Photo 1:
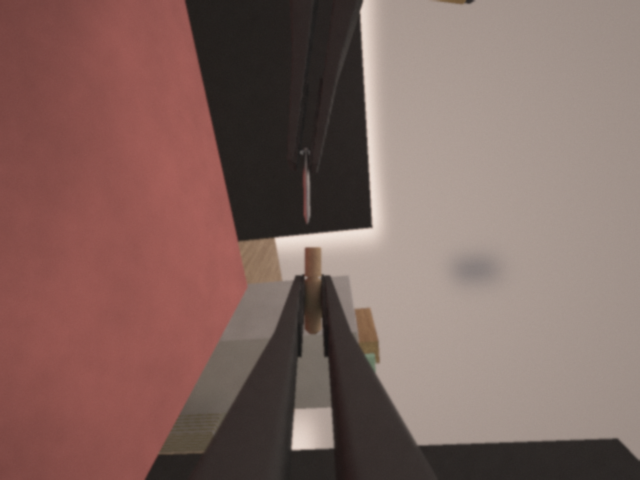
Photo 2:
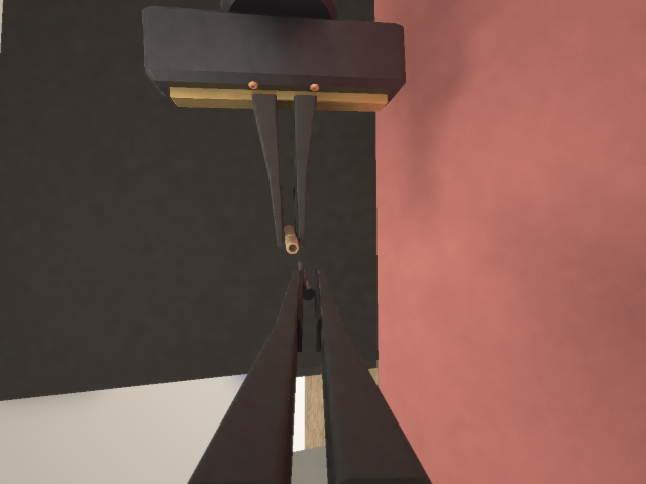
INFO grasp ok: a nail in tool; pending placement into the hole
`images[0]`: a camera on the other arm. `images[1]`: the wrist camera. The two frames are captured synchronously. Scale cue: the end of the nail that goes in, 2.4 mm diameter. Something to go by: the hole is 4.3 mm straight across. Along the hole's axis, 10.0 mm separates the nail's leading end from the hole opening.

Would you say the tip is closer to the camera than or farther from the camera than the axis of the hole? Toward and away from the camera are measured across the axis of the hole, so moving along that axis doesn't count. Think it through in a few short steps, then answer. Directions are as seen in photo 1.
Photo 1: tip at [307, 223], hole at [312, 247]
Photo 2: tip at [299, 261], hole at [292, 248]
Let g be the gap along the axis, d the offset away from photo 1's camera, and s the offset to the right in photo 1
s ≈ -2.4 mm
In photo 1 it looks 10.0 mm out along the axis: 1.0 g = 10.0
In photo 2 it looks 7.2 mm out along the axis: 0.36 g + 0.92 d - 0.17 s = 7.2
Solving: g = 10.0 mm, d = 3.5 mm
Final answer: farther
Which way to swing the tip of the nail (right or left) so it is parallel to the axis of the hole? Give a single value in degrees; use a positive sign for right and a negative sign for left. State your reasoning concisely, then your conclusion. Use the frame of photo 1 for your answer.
Tip at [307, 223]
30 mm back along its center line: [305, 155]
If it were straight, that would be at [307, 154]
The difference has a component of 1.4 px left
At about 2.3 px/mm, that's 1.4 / 2.3 = 0.6 mm
Its rear end leans asin(0.6 / 30) = 1° that way, so its tip points right
Final answer: -1
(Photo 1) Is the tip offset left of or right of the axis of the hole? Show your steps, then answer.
Tip at [307, 223], hole at [312, 247]
Gap along the axis ≈ 10.0 mm
Pushed straight in, it lands at [307, 247]
Its miss has a component of 5.7 px left
Scale that way ≈ 2.37 px/mm
Offset = 5.7 / 2.37 = 2.4 mm
Final answer: left
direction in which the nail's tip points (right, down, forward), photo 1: [0.02, 1.00, -0.08]
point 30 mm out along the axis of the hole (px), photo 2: [298, 272]
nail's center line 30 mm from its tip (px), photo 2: [307, 292]
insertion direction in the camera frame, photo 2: [-0.16, -0.32, 0.93]
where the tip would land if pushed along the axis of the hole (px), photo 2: [297, 254]
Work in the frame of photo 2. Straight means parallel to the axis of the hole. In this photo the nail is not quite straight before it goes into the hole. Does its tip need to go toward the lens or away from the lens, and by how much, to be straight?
Away from the lens, 3°
